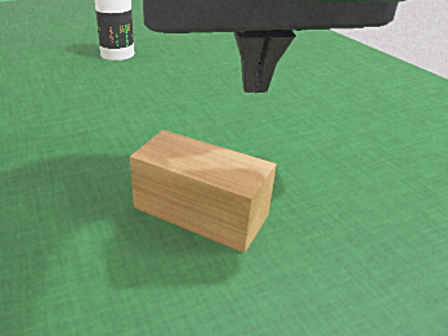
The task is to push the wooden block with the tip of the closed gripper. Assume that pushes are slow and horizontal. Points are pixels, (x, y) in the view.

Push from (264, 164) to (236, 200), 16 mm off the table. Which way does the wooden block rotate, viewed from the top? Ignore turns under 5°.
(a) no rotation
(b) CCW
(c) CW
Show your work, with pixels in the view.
In the view, it goes mostly down.
The center of mass is at (200, 186). Projected to the push's height, it's at (200, 194).
The push's line passes right of the center of mass.
Pushing down, right of the center of mass, turns it clockwise.
Answer: c
